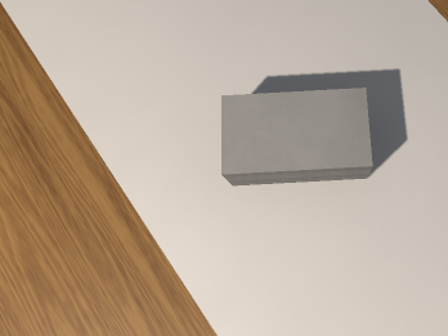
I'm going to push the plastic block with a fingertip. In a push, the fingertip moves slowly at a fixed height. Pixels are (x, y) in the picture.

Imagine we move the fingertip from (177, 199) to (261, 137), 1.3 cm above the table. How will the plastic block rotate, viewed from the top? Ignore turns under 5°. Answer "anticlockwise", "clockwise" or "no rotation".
clockwise
